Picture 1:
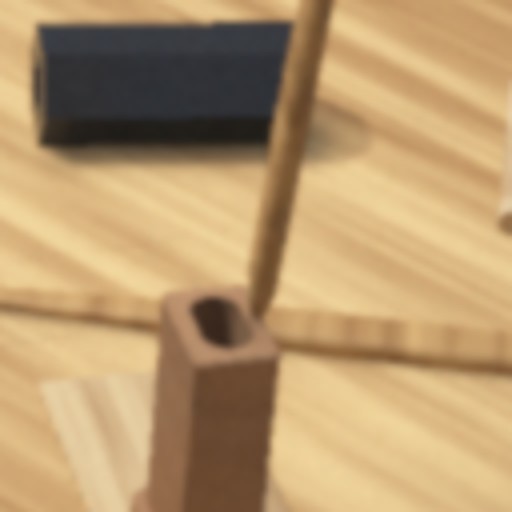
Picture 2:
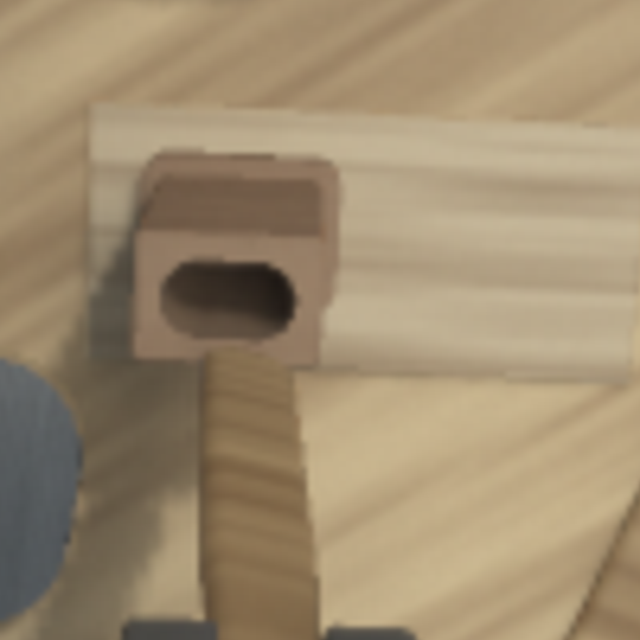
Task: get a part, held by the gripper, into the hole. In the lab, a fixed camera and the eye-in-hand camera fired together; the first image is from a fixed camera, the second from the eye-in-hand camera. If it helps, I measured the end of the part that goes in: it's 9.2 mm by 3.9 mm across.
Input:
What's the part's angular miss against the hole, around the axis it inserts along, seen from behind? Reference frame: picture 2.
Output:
13.7 degrees clockwise

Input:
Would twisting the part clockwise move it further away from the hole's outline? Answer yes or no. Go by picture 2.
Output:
Yes
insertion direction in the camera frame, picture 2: [0.00, -0.31, 0.95]
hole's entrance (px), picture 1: (221, 322)
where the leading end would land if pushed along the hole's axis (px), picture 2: (245, 360)

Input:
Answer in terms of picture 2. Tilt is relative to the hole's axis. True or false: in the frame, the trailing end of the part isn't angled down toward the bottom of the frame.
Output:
False

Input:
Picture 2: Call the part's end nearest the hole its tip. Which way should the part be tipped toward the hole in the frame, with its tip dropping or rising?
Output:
dropping

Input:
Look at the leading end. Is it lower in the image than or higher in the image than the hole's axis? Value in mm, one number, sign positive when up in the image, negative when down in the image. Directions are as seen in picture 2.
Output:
-6
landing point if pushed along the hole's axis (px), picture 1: (256, 311)
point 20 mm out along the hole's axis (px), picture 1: (232, 200)
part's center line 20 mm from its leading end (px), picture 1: (281, 181)
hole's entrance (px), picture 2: (227, 300)
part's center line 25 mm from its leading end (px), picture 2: (251, 458)
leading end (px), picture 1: (256, 307)

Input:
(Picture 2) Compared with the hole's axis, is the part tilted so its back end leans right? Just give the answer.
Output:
yes

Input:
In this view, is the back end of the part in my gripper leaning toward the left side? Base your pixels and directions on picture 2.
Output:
No
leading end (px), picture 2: (245, 361)
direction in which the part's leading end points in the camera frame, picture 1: [-0.19, 0.82, 0.54]
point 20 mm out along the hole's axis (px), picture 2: (220, 347)

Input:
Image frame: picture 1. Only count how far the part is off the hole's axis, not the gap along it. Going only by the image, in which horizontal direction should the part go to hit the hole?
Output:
Leftward

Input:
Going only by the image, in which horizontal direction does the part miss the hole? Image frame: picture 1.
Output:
Rightward

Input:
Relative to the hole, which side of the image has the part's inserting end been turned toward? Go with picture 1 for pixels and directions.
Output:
Left

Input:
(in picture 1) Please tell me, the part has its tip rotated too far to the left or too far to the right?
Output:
Too far to the left.
